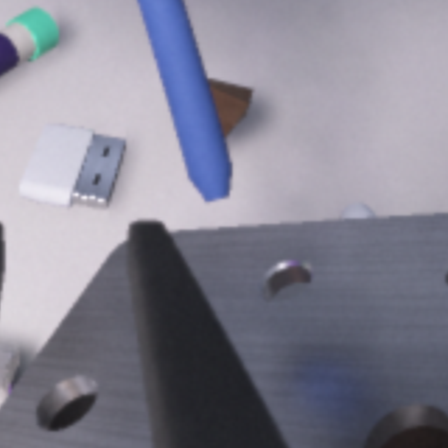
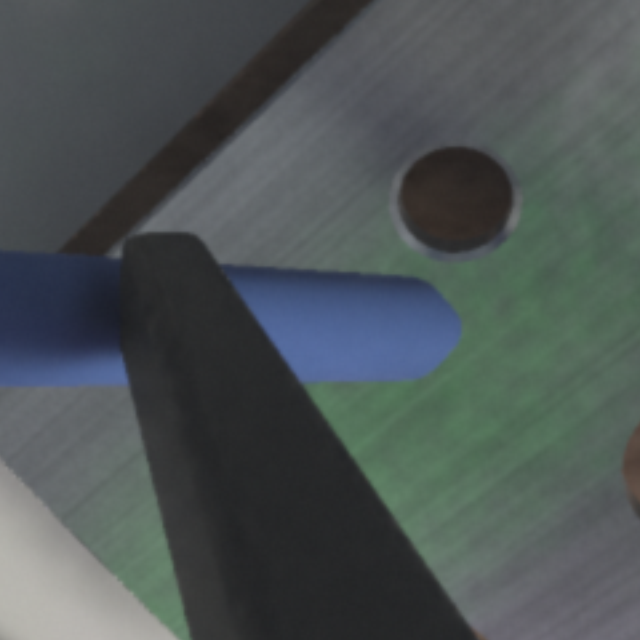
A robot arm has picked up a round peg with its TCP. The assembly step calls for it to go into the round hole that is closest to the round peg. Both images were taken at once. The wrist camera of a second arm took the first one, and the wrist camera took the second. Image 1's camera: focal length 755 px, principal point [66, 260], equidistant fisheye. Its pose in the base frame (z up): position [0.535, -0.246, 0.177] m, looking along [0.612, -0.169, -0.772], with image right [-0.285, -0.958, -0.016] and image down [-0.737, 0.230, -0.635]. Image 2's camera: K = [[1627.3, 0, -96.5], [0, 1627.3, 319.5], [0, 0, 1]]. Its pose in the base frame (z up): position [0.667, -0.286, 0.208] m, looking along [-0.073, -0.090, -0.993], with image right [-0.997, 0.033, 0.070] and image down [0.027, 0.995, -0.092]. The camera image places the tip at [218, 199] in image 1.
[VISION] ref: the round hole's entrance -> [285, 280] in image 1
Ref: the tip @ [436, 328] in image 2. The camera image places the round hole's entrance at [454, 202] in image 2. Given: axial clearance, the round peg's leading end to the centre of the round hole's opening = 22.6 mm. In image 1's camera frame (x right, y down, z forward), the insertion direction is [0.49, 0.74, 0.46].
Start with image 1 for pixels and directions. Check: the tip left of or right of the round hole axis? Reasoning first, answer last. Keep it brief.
Tip at [218, 199], round hole at [285, 280]
Gap along the axis ≈ 22.6 mm
Pushed straight in, it lands at [263, 291]
Its miss has a component of 24.7 px left
Scale that way ≈ 5.17 px/mm
Offset = 24.7 / 5.17 = 4.8 mm
So: left
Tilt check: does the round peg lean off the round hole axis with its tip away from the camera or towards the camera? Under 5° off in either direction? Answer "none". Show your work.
If it were straight, the round peg would be seen about 61° from end-on
It's seen about 92° from end-on
Its back end leans 92 - 61 = 31° away from the camera, so its tip points towards the camera
So: towards
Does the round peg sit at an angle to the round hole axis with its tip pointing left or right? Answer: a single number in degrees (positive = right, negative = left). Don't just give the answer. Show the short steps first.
Tip at [218, 199]
30 mm back along its center line: [172, 40]
If it were straight, that would be at [142, 54]
The difference has a component of 33.8 px right
At about 5.82 px/mm, that's 33.8 / 5.82 = 5.8 mm
Its back end leans asin(5.8 / 30) = 11° that way, so its tip points left
So: -11
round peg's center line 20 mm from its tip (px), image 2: [289, 325]
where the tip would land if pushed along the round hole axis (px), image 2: [446, 252]
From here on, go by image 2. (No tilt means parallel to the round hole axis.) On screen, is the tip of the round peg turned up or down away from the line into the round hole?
down
